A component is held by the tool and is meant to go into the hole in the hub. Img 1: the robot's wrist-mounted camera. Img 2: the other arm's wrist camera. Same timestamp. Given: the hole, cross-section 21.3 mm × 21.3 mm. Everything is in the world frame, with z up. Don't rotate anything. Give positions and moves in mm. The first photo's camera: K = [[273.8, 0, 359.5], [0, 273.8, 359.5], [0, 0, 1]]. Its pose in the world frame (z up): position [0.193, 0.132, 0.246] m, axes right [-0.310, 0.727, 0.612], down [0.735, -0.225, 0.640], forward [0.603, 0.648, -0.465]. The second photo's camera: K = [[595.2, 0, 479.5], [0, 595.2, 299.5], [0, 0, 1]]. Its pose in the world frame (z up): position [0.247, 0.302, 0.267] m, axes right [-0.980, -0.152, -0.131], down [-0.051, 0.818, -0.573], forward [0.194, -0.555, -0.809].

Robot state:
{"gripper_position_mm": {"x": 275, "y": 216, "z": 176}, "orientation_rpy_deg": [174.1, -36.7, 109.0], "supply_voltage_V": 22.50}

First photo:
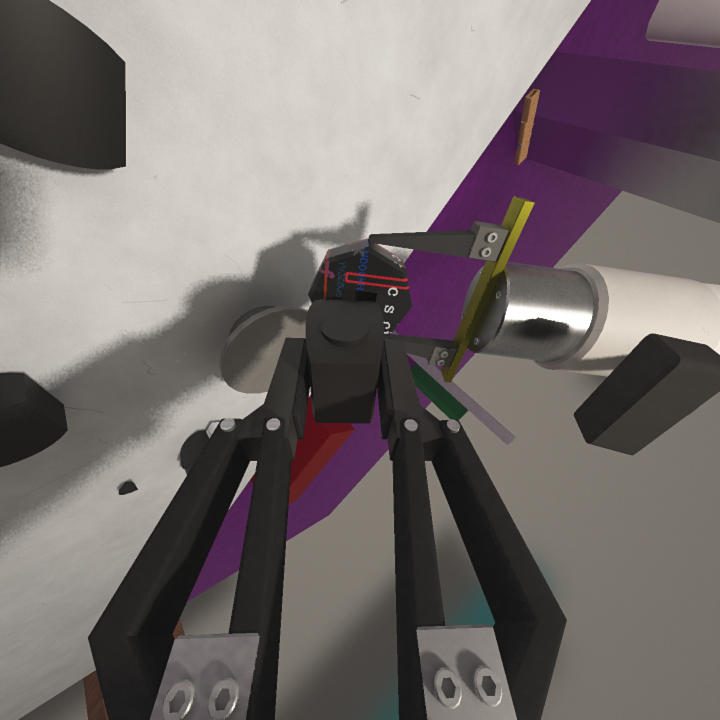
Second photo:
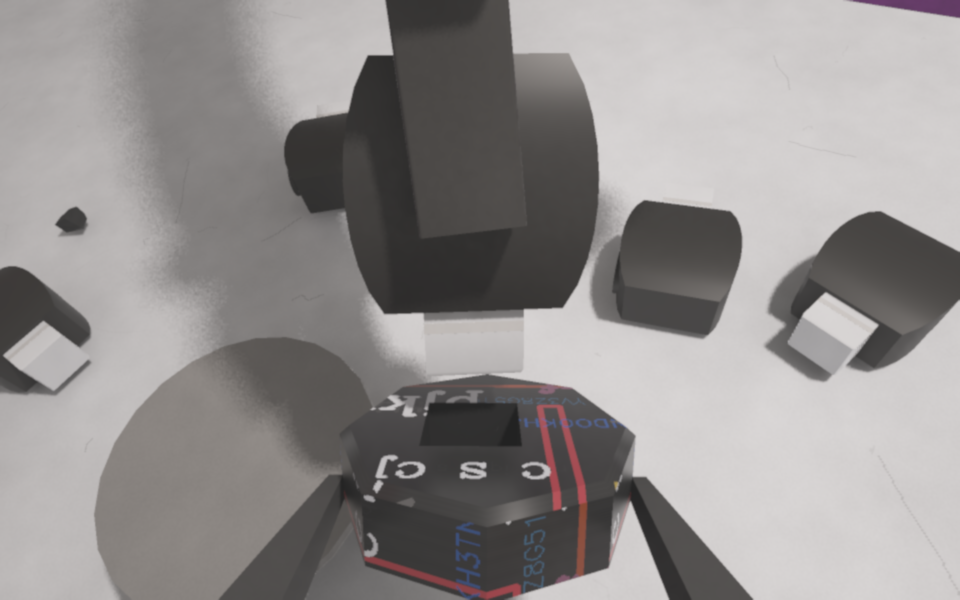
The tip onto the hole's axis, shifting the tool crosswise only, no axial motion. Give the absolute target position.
{"x": 274, "y": 221, "z": 181}
